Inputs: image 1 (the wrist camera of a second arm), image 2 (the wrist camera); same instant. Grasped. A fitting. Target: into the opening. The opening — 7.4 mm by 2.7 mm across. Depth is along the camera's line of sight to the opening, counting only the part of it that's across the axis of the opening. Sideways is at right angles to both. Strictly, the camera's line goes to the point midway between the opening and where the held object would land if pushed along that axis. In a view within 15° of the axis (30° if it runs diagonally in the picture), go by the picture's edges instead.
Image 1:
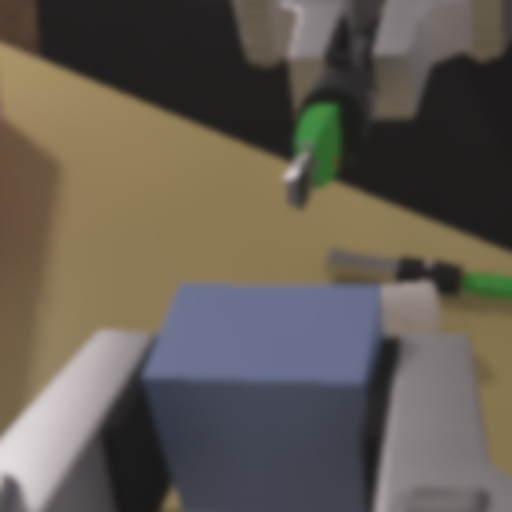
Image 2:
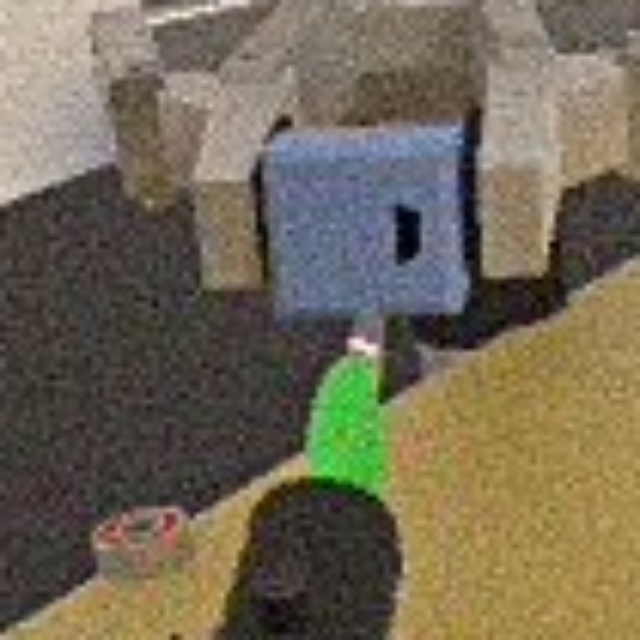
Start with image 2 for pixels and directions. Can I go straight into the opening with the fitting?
Not yet. Swing the fitting's rear end 13 degrees up in the image, pivoting on its tip. Move the fitting 1.0 mm left and 2.0 mm up in the image. Then push it straight in.
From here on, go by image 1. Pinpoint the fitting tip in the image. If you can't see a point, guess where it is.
(292, 192)
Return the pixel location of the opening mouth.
(244, 350)
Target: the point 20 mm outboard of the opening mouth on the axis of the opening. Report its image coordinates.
(276, 245)
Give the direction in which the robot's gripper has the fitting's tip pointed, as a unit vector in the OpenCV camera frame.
[-0.03, 0.32, -0.95]
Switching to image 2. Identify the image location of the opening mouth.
(407, 233)
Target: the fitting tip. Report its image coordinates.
(374, 331)
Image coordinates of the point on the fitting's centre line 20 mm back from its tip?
(348, 445)
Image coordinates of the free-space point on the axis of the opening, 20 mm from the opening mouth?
(384, 273)
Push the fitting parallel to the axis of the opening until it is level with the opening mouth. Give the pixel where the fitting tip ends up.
(416, 250)
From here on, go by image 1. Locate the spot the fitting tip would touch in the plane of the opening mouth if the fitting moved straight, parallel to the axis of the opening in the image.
(239, 363)
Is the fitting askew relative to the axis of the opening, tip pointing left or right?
left
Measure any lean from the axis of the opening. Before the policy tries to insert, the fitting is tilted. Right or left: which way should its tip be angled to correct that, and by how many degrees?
Right, 4 degrees
